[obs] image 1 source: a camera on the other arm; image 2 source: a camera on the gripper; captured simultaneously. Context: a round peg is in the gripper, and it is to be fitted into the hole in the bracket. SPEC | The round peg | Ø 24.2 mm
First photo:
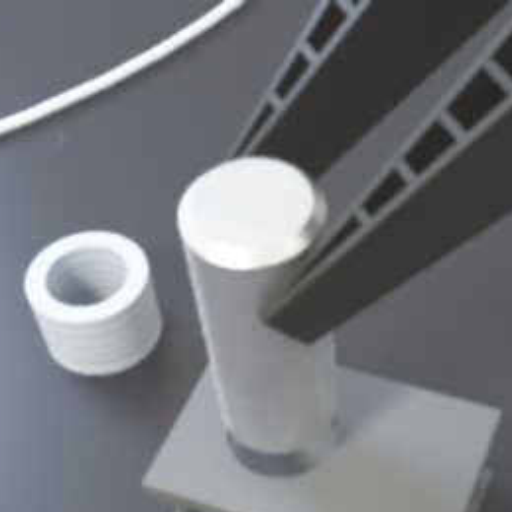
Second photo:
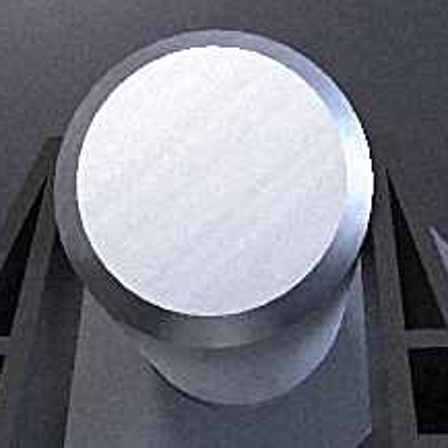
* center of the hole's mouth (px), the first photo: (282, 431)
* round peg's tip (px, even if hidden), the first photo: (280, 409)
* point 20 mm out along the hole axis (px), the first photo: (275, 373)
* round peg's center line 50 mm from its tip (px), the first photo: (257, 246)
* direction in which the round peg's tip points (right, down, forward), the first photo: [0.05, 0.51, 0.86]
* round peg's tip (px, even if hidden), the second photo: (237, 293)
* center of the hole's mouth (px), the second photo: (235, 300)
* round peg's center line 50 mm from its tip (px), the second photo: (218, 203)
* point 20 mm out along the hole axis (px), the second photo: (238, 278)
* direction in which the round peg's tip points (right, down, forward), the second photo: [-0.01, 0.40, 0.91]
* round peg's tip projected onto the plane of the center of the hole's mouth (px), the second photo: (236, 300)
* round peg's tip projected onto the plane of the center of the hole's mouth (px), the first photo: (282, 430)

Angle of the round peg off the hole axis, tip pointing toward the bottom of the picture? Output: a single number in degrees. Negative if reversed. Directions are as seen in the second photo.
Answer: 1

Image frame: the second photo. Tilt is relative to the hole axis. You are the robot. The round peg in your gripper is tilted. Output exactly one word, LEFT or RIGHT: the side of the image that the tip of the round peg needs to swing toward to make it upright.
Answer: LEFT

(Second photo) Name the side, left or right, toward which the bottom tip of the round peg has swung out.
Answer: right

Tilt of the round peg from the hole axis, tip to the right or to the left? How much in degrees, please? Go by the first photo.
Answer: 0°

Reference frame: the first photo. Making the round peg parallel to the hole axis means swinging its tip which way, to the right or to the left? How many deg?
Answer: 0°
